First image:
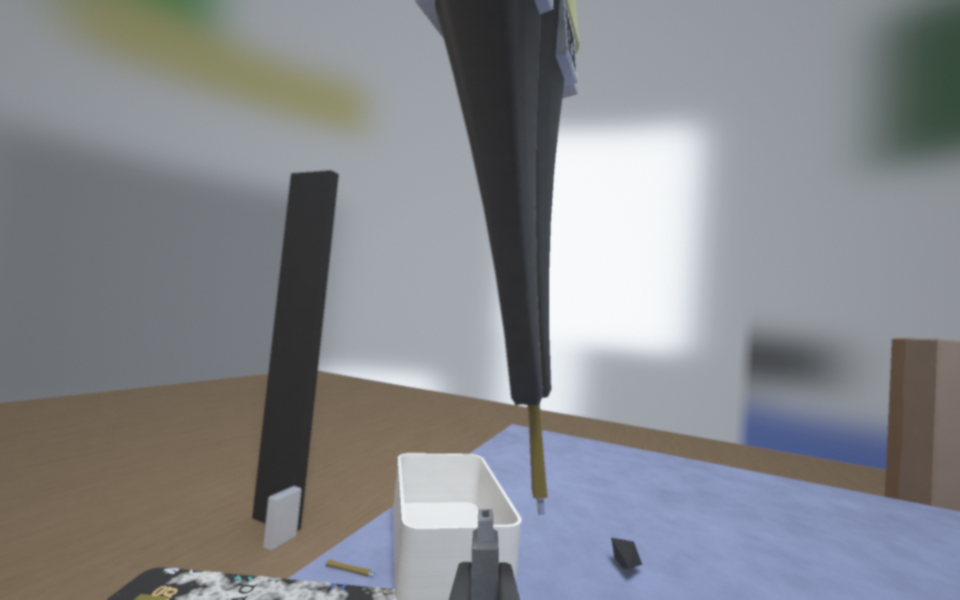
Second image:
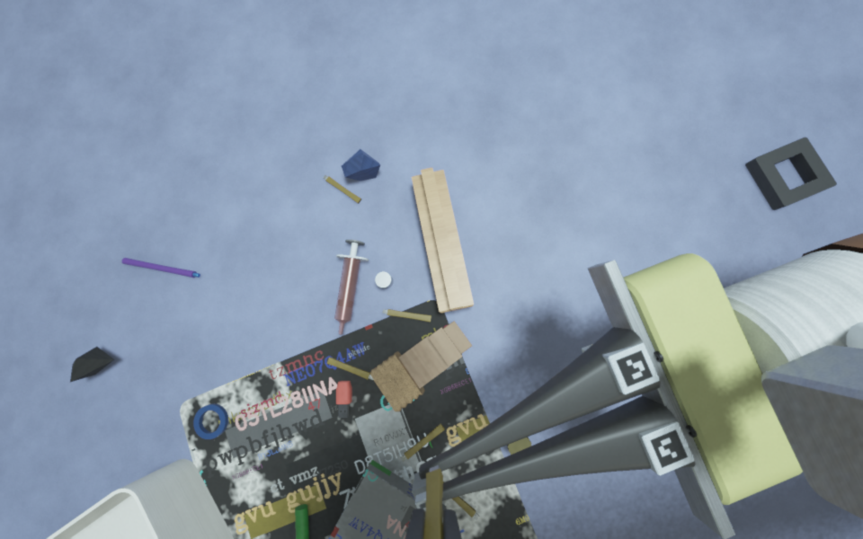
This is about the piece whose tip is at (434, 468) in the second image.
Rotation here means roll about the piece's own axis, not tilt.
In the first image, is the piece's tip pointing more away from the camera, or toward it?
away
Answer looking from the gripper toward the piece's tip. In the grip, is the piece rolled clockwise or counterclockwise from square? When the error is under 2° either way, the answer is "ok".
counterclockwise
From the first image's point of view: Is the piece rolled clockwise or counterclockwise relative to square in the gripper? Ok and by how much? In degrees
counterclockwise, 22°
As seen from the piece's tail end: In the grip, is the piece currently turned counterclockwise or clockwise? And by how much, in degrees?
counterclockwise, 22°
